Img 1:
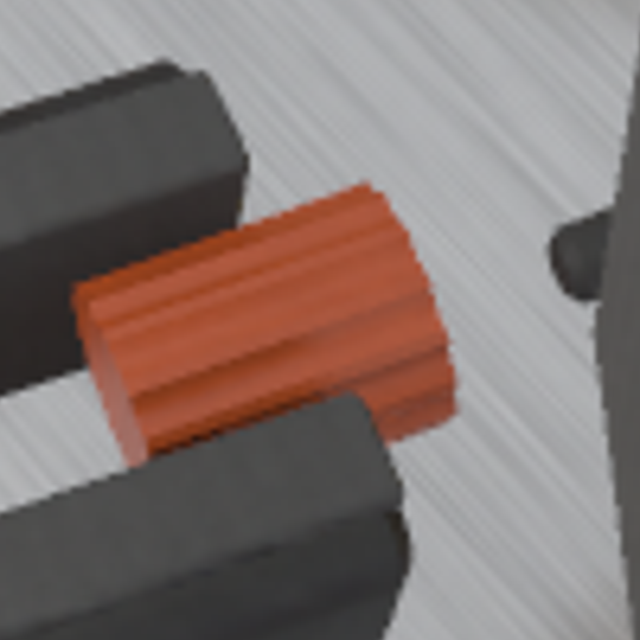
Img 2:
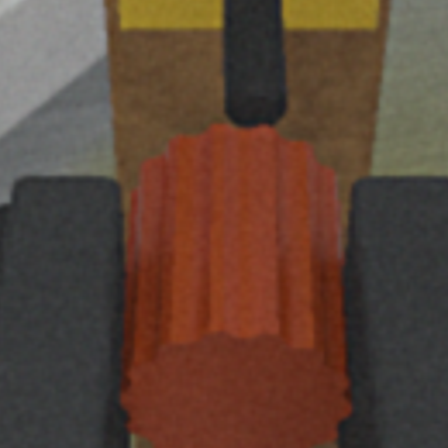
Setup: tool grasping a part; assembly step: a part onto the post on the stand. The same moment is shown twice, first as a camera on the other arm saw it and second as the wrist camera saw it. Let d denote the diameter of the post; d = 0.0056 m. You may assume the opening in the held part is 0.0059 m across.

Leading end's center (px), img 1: (407, 302)
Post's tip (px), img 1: (559, 270)
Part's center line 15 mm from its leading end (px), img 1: (200, 377)
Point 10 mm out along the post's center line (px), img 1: (426, 321)
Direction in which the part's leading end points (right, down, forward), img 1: [0.93, -0.33, 0.14]
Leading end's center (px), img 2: (235, 201)
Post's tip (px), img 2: (255, 112)
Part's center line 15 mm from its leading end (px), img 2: (235, 342)
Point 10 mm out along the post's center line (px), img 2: (258, 194)
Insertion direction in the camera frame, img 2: [0.00, -0.78, 0.63]
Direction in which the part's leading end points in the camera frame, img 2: [0.01, -0.78, 0.63]
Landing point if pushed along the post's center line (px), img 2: (234, 114)
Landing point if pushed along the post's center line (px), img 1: (548, 249)
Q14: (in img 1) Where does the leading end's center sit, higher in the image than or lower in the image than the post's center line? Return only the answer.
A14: Higher
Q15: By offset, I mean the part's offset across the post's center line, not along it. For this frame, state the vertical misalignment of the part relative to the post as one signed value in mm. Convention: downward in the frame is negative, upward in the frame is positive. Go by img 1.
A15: +2 mm
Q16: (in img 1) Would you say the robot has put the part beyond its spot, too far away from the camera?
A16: Yes
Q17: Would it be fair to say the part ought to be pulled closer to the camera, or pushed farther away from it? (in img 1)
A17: pulled
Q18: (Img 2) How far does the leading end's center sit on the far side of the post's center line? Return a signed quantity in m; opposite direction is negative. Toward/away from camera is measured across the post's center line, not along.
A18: 0.000
